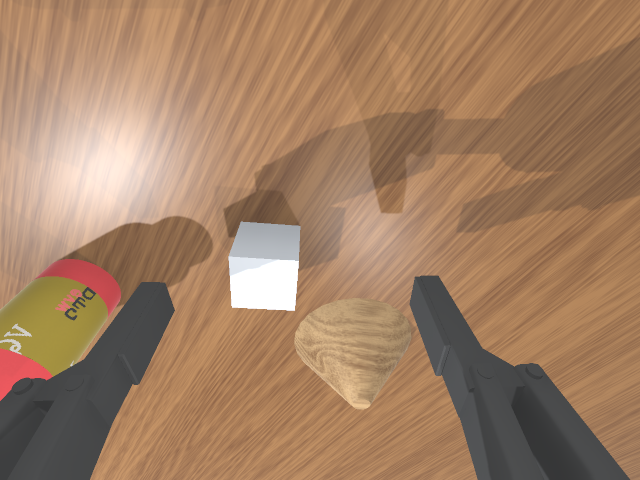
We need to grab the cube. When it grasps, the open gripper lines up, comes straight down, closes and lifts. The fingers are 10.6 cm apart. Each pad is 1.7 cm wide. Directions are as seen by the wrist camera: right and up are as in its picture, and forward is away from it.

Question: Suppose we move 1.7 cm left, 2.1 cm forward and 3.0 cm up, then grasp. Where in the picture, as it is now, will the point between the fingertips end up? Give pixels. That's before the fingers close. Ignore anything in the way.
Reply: (261, 226)

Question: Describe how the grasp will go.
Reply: It's held firmly, and lifts cleanly.

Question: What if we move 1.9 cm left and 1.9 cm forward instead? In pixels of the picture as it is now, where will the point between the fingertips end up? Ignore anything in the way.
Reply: (257, 287)

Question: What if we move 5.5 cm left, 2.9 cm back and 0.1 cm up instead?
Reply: (128, 305)

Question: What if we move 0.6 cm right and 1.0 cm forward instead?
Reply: (305, 289)

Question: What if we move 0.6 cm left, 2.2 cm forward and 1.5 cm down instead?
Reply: (284, 314)

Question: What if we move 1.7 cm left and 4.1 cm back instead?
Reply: (225, 315)

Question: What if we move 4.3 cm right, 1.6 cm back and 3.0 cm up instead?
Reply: (399, 222)
